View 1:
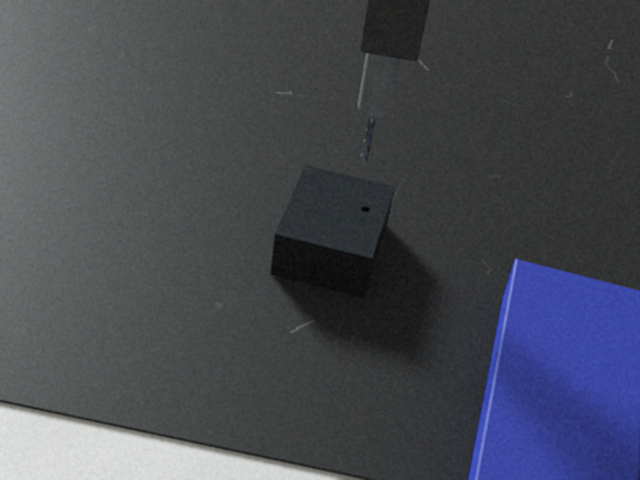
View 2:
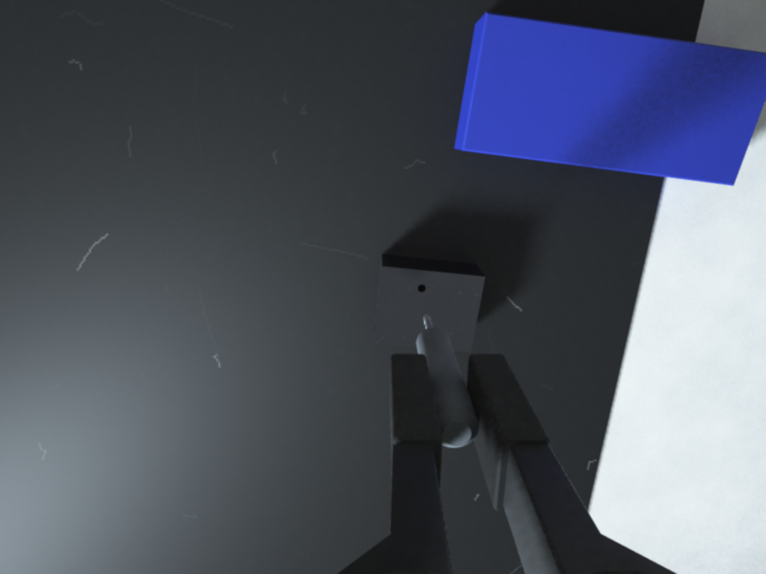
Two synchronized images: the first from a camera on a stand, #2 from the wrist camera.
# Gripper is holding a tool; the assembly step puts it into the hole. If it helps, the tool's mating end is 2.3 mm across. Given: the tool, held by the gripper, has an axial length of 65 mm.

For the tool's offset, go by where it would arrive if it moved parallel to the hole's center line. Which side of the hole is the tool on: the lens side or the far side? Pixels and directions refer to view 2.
the far side

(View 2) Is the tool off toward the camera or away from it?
away

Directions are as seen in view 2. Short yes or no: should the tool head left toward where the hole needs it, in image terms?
No

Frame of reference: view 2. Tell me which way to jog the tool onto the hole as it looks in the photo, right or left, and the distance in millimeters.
Right, 0.8 millimeters

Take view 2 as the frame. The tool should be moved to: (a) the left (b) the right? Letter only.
b
